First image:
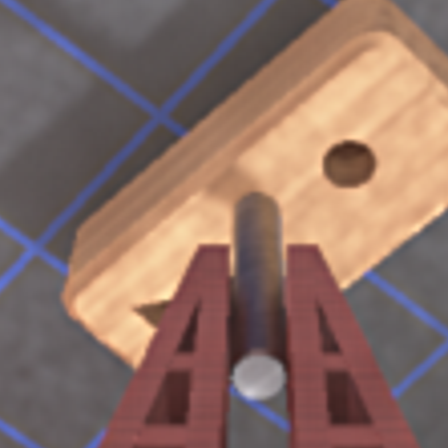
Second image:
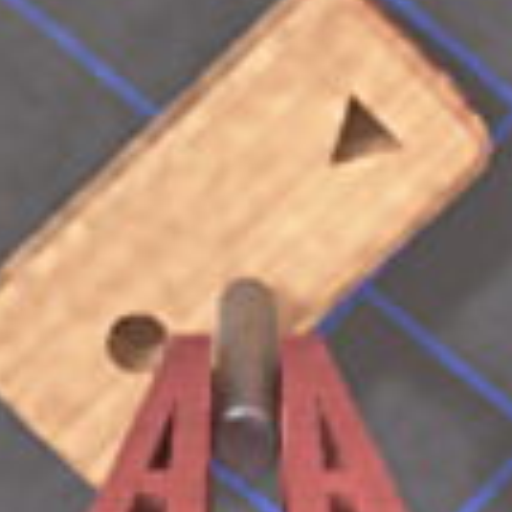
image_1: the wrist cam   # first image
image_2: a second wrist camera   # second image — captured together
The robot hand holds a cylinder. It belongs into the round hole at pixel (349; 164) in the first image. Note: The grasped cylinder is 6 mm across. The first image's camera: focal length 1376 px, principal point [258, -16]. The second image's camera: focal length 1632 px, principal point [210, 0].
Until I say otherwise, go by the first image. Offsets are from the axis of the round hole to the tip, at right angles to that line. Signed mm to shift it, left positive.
-12 mm
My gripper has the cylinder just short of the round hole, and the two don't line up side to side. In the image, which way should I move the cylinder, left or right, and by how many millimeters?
Right, 12 mm
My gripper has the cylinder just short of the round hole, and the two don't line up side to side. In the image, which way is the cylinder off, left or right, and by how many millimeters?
Left, 12 mm
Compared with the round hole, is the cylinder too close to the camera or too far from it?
Too far
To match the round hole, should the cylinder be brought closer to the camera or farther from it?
Closer
